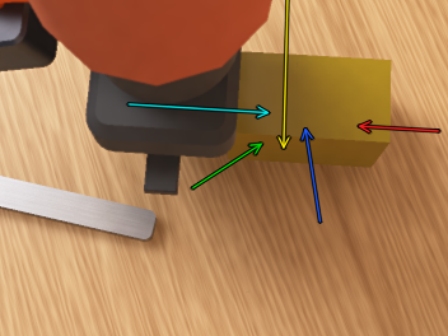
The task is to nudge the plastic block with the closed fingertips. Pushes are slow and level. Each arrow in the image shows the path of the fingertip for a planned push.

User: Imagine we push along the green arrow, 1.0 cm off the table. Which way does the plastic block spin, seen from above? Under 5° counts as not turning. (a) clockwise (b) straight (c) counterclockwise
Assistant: a
